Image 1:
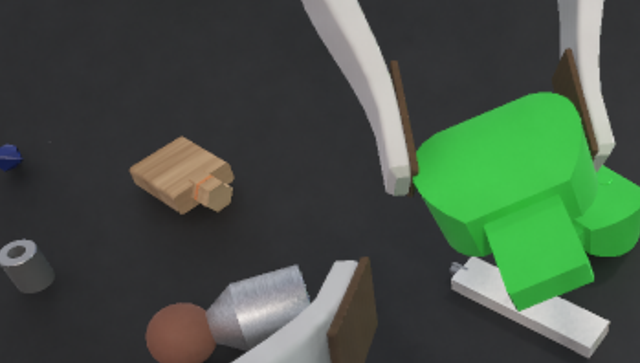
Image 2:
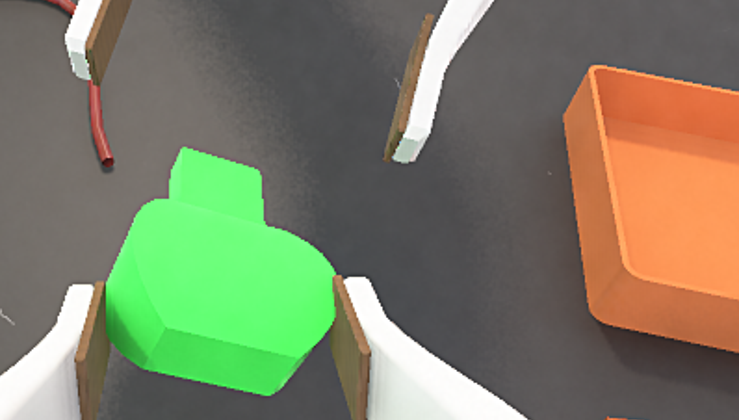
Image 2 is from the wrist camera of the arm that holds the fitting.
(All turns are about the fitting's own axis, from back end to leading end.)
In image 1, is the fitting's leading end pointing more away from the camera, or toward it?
toward
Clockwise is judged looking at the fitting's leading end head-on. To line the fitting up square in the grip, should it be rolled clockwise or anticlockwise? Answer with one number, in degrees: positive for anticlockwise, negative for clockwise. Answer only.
-22
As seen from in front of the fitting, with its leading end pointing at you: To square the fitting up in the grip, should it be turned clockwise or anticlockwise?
clockwise
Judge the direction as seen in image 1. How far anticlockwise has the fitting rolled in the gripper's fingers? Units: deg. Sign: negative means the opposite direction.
22
